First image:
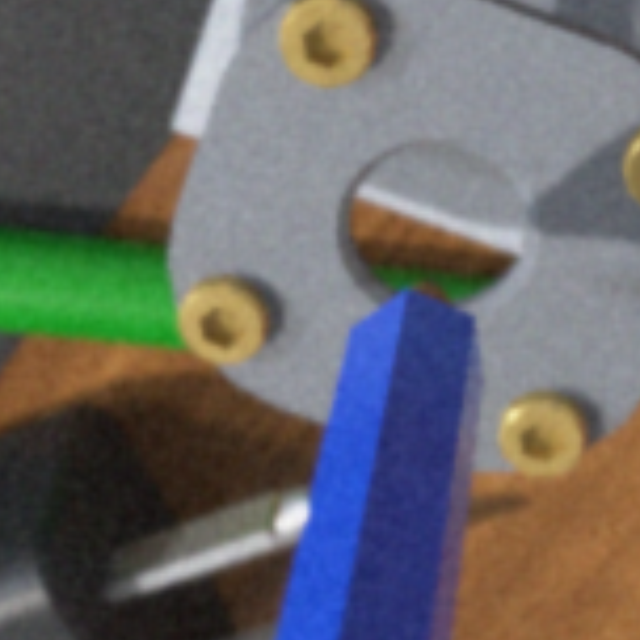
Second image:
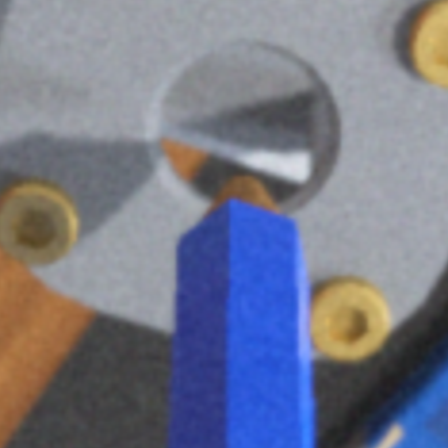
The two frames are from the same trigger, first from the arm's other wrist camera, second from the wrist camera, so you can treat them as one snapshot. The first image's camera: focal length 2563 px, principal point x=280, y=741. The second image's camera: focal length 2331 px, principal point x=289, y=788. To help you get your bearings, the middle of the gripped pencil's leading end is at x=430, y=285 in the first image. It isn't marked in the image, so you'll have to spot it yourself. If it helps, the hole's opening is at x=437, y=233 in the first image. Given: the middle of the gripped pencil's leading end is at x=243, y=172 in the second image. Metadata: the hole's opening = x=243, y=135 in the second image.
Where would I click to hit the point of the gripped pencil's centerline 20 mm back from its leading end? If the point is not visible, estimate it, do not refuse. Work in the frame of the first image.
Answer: x=405, y=419

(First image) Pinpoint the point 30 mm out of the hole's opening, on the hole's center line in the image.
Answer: x=403, y=475

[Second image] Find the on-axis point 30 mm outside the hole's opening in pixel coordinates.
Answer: x=238, y=338

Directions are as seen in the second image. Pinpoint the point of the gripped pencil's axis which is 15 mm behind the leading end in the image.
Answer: x=242, y=293

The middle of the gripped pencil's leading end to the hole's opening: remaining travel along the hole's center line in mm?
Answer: 6.8 mm

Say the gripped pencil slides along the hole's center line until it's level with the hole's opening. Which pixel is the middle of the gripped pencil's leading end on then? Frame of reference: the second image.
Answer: x=244, y=131

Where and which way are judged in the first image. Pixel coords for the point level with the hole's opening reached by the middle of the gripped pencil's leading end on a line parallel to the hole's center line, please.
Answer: x=436, y=237

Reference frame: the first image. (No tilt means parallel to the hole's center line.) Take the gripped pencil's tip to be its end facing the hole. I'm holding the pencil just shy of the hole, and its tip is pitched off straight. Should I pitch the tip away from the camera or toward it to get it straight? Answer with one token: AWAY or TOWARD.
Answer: TOWARD

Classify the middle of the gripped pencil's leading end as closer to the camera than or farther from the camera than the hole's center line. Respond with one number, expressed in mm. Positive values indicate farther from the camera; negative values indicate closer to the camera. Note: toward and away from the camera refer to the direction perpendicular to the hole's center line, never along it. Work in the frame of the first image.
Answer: 0.2

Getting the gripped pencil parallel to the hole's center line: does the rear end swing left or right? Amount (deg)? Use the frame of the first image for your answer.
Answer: 1 deg right
